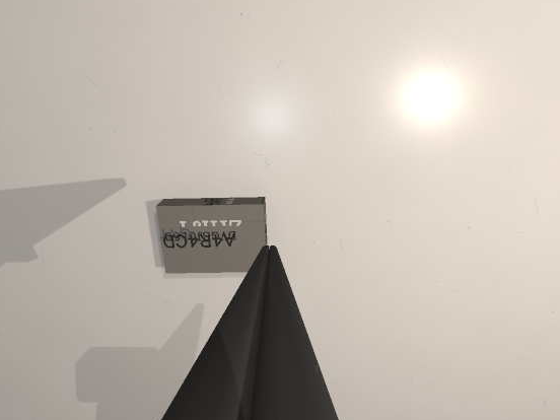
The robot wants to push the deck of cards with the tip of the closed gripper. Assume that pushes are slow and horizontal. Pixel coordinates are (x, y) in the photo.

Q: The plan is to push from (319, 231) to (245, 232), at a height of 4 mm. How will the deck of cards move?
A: It slides along with almost no turn.
